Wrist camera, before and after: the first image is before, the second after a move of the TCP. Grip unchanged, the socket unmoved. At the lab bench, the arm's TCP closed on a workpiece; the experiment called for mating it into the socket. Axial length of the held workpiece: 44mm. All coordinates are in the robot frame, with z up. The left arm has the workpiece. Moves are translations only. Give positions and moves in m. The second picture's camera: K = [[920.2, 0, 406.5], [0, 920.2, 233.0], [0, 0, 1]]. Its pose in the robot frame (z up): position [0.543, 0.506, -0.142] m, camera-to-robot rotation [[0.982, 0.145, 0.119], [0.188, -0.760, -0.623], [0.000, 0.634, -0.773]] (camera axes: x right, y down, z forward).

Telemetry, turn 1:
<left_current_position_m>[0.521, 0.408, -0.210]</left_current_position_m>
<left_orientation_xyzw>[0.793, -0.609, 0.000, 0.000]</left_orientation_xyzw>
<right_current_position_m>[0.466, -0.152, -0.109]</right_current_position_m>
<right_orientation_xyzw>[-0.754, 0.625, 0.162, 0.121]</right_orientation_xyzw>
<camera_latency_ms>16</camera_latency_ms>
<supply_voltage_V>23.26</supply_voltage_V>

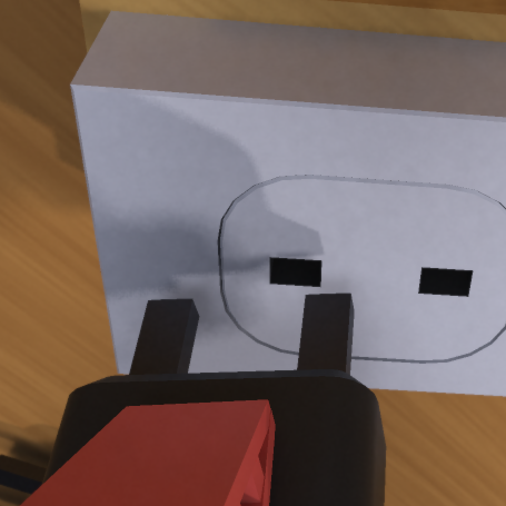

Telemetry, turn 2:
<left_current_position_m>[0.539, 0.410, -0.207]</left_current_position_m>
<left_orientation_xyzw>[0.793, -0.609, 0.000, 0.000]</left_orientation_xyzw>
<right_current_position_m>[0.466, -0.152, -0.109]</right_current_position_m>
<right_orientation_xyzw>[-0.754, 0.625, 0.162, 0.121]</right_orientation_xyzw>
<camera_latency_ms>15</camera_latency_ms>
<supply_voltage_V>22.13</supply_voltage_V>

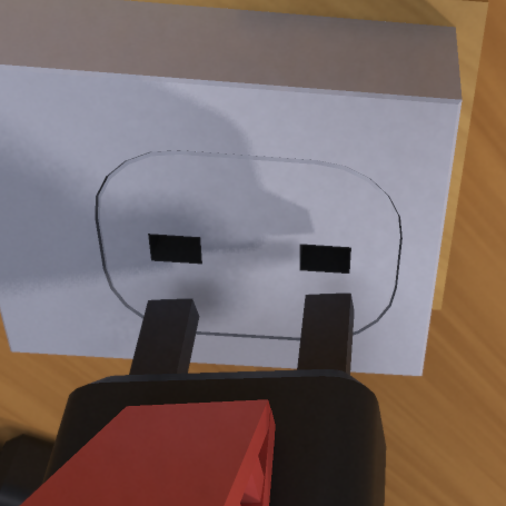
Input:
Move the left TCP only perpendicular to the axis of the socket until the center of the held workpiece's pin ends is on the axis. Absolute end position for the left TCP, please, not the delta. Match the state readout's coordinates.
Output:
[0.537, 0.410, -0.207]

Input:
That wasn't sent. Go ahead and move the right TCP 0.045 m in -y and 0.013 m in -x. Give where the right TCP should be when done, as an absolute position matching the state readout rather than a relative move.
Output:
[0.453, -0.197, -0.109]
